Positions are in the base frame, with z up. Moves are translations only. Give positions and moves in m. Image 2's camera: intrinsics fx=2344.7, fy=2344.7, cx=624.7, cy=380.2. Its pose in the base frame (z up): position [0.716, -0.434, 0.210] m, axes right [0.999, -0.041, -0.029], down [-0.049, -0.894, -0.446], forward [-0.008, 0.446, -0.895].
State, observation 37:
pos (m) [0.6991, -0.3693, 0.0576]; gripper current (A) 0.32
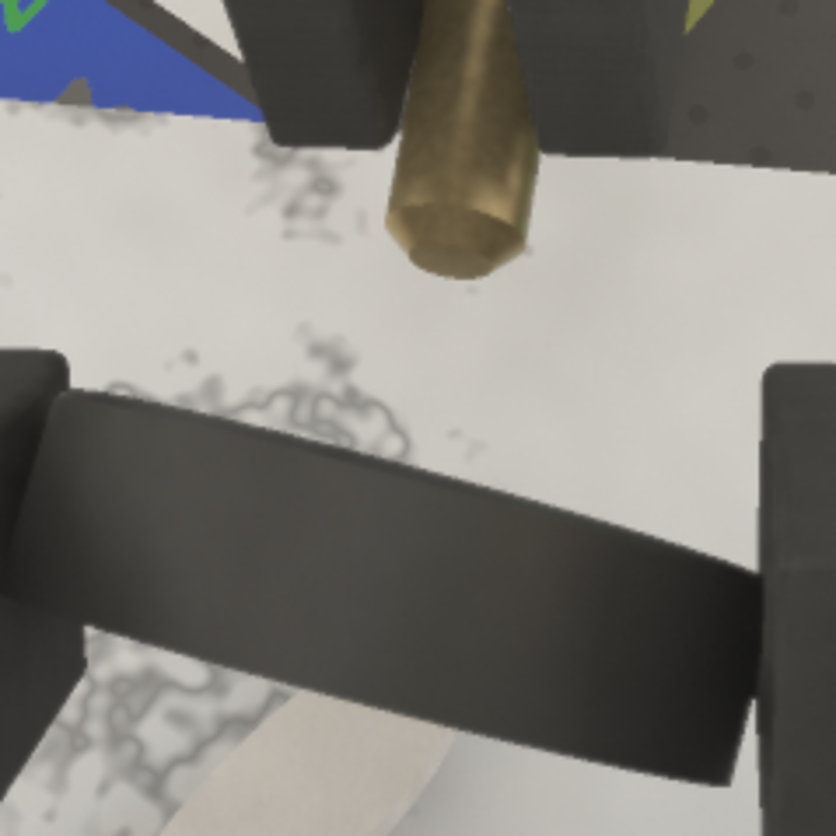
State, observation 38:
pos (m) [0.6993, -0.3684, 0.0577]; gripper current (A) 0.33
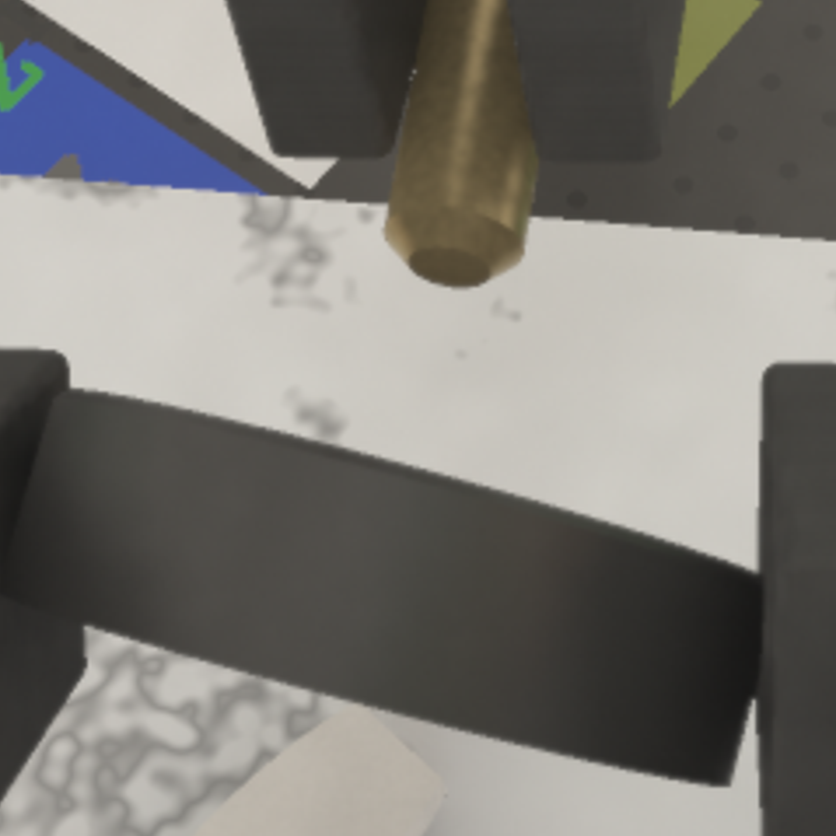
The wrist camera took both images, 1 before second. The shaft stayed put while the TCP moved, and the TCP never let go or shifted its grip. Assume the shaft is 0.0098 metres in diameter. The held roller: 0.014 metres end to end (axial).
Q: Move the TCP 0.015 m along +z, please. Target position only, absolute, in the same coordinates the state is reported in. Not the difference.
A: [0.6993, -0.3684, 0.0727]
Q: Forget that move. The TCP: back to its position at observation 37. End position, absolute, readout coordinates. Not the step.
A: [0.6991, -0.3693, 0.0576]
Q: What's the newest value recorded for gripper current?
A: 0.33 A
